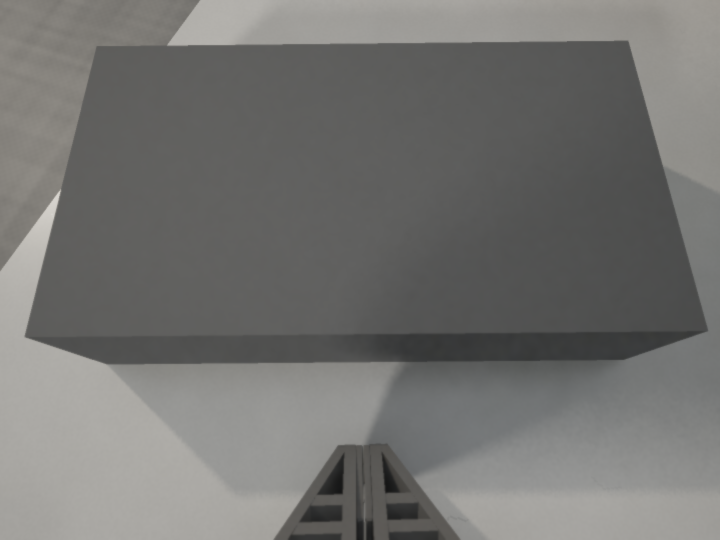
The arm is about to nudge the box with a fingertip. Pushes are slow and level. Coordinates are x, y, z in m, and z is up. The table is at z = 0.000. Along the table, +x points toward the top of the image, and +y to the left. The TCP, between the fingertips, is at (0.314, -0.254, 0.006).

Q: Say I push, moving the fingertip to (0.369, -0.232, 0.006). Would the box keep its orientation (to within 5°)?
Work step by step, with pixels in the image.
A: The push goes from (363, 470) to (270, 231).
In the image, it goes mostly up.
The center of mass is at (363, 205). Projected to the push's height, it's at (363, 222).
The push's line passes left of the center of mass.
Pushing up, left of the center of mass, turns it clockwise.
Answer: No.
